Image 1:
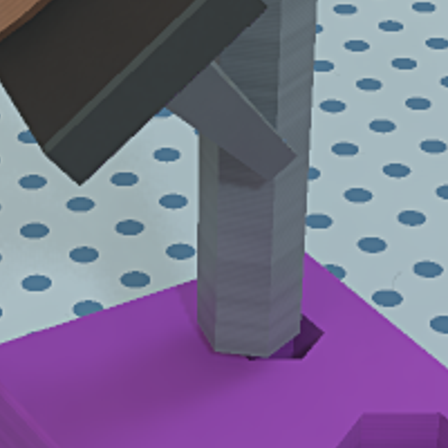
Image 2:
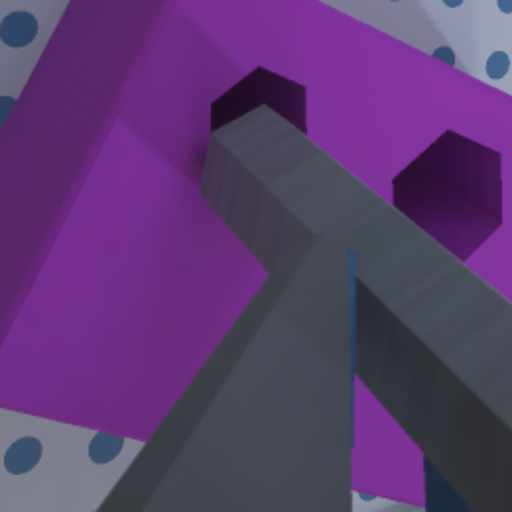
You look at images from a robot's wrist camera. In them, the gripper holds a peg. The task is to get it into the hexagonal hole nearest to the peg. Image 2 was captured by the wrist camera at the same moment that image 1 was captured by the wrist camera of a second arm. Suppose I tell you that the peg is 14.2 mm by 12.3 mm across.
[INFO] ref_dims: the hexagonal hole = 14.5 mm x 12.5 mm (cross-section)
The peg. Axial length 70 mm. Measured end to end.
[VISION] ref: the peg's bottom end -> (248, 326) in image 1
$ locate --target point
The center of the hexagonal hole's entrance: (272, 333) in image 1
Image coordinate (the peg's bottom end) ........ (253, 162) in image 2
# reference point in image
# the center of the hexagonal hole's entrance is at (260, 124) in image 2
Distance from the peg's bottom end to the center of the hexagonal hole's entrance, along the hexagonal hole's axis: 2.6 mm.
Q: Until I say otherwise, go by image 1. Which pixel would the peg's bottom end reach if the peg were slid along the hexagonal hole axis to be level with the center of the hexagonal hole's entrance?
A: (247, 342)

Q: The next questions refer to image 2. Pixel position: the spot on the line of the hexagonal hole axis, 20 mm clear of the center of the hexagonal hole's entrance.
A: (333, 182)

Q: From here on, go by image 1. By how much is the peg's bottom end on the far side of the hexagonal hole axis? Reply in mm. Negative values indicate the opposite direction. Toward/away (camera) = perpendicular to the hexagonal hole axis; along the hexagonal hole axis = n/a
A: -2.3

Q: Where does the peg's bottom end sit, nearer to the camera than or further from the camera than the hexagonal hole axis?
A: nearer

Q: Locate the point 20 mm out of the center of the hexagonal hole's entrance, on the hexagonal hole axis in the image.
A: (277, 208)

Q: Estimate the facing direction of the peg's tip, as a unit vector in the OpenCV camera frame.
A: [0.00, 0.75, 0.66]

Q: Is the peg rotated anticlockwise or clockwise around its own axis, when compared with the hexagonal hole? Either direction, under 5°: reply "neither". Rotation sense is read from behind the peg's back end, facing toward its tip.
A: clockwise

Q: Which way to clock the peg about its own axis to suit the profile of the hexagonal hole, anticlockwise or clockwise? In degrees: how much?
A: anticlockwise, 11.7°

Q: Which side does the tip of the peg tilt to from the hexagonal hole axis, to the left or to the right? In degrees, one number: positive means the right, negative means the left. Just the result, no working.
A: 0.2

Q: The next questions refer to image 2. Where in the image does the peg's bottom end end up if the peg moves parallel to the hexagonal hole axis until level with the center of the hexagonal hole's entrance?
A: (245, 155)

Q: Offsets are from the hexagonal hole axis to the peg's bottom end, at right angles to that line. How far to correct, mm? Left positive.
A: -1.9 mm
